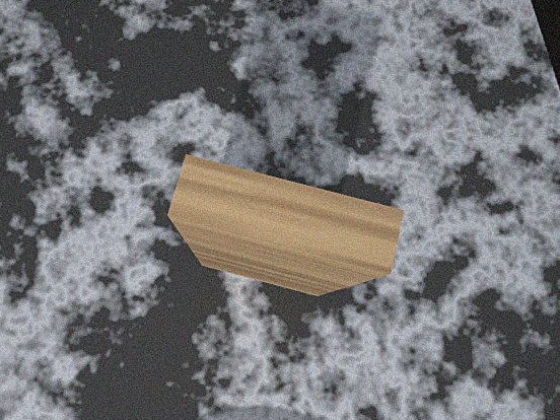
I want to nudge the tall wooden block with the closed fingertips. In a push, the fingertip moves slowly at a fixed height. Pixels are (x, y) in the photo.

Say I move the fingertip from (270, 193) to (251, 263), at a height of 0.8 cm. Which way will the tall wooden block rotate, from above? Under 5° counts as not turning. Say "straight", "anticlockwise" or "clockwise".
anticlockwise
